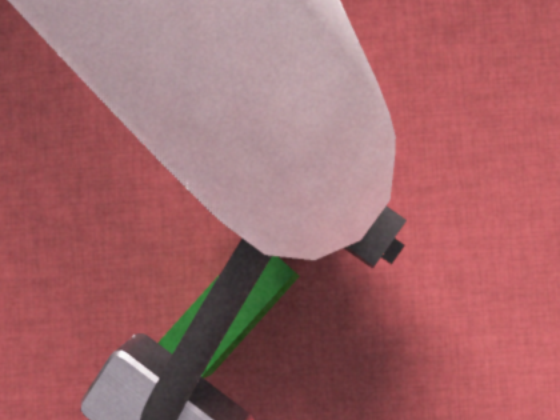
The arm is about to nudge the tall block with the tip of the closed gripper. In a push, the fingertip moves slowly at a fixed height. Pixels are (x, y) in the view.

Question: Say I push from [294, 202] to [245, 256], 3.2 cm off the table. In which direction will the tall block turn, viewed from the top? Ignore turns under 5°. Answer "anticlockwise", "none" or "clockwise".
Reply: anticlockwise
